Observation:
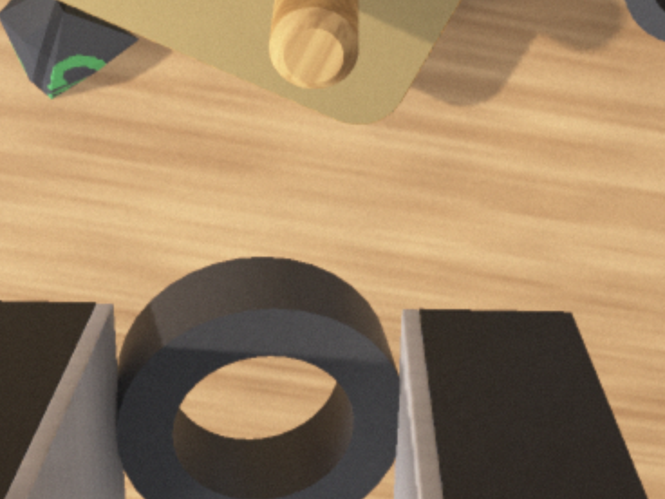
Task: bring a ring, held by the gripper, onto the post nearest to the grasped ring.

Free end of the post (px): x=313, y=56
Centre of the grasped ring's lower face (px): x=255, y=372
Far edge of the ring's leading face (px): x=250, y=476
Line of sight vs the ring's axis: 36 degrees
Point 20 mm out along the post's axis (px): x=308, y=134
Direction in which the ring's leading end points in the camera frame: [-0.16, -0.53, 0.83]
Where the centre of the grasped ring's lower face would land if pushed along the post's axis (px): x=285, y=63
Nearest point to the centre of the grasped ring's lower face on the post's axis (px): x=294, y=363
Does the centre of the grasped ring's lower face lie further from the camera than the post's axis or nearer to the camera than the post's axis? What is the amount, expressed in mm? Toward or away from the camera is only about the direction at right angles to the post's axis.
Further, 1.5 mm
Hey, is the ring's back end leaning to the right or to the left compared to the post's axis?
Right
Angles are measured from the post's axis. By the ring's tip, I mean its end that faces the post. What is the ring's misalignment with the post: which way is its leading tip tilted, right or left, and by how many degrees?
Left, 9 degrees
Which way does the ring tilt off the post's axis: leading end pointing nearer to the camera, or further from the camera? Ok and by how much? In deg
Further, 7 degrees
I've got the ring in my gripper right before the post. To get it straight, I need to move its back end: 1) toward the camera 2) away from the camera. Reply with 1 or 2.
2
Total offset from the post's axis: 3.9 mm
